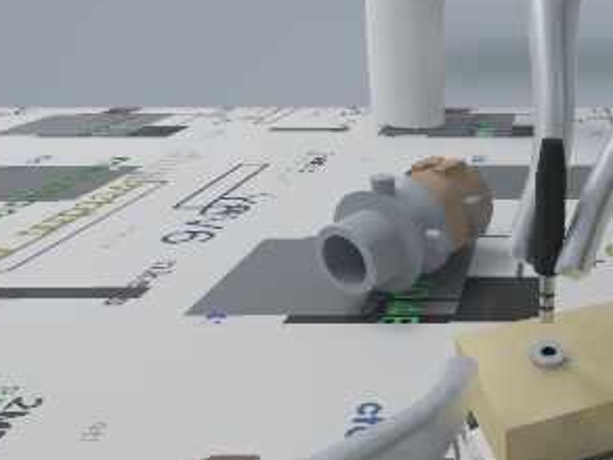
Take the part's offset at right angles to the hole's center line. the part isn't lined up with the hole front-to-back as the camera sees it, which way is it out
back, away from the camera
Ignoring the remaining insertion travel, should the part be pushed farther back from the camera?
No.
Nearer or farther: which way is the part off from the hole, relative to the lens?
Farther
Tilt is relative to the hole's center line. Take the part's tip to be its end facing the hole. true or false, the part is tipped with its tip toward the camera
true
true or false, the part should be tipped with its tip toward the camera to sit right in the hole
false
